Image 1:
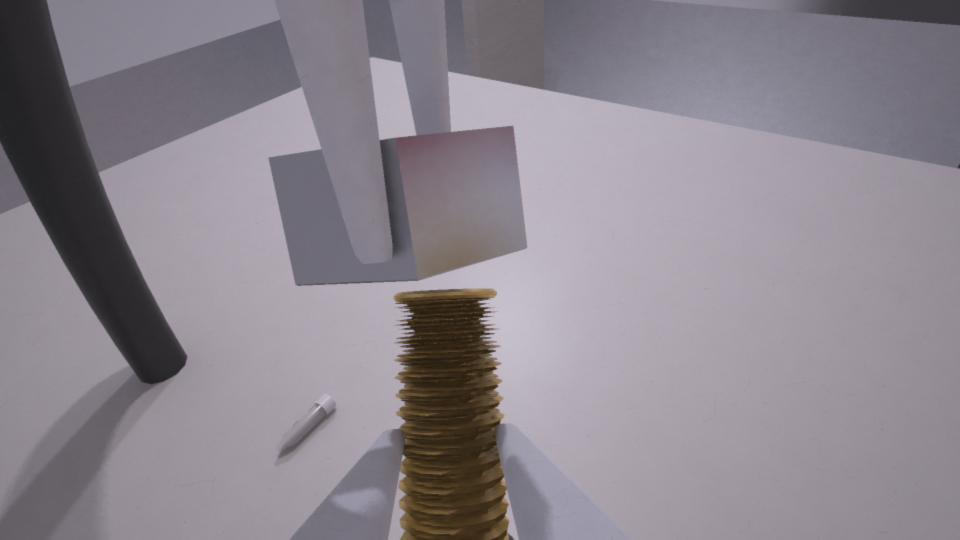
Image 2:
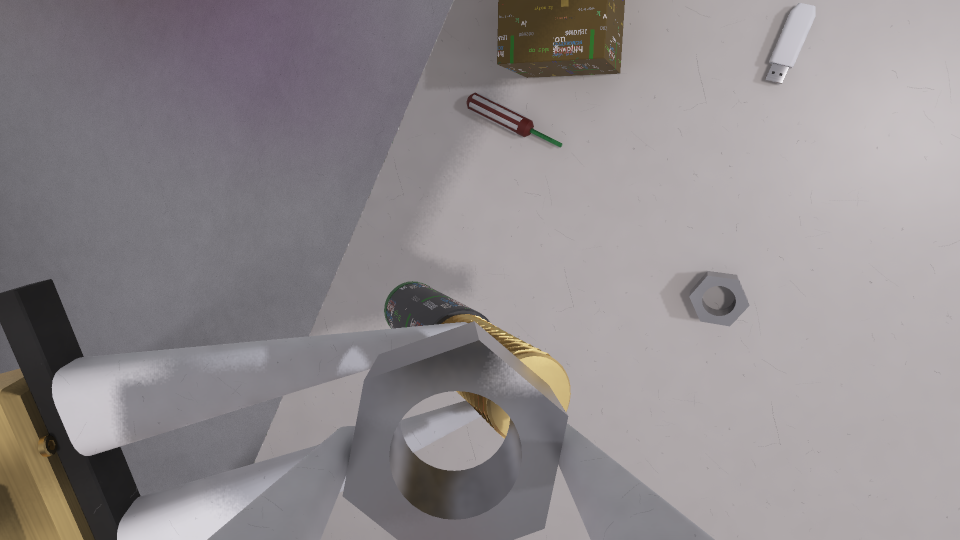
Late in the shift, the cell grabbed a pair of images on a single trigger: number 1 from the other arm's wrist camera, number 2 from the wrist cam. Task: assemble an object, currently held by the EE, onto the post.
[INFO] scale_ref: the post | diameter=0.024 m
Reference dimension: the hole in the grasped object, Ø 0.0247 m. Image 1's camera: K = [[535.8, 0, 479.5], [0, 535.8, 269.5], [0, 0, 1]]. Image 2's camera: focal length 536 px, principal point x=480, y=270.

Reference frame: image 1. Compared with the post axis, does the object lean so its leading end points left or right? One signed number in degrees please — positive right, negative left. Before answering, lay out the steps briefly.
Leading end at x=412, y=255
20 mm back along its center line: x=394, y=145
If it were straight, that would be at x=408, y=150
The difference has a component of 12.4 px left
At about 5.53 px/mm, that's 12.4 / 5.53 = 2.2 mm
Its back end leans asin(2.2 / 20) = 6° that way, so its leading end points right
=> 6
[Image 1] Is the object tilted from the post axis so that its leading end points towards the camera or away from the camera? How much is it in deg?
away, 16°
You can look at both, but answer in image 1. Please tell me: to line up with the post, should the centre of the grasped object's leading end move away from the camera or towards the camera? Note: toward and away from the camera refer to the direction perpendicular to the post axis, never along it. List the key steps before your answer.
Image 1: leading end at x=412, y=255, post at x=445, y=291
Image 2: leading end at x=455, y=417, post at x=531, y=399
Let g be the gap along the axis, d the offset away from image 1's camera, and s the offset to the right in image 1
s ≈ -6.3 mm
In image 1 it looks 6.8 mm out along the axis: 1.0 g - 0.04 d = 6.8
In image 2 it looks 13.4 mm across the axis (down is positive): -0.82 d + 0.57 s = 13.4
Solving: g = 6.0 mm, d = -20.7 mm
=> away
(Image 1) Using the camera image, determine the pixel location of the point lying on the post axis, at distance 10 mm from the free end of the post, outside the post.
x=443, y=246
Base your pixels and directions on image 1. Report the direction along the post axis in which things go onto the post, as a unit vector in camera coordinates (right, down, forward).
[0.05, 1.00, -0.07]
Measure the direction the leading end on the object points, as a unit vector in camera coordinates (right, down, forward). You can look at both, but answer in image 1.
[0.13, 0.97, 0.21]
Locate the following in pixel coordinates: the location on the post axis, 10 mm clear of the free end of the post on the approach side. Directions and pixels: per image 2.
x=550, y=413
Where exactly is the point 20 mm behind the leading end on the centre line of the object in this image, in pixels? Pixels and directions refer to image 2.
x=456, y=455
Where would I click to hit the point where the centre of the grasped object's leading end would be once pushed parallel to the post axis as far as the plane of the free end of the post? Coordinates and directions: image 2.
x=447, y=408
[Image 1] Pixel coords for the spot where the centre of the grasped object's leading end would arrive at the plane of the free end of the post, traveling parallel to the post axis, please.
x=413, y=288
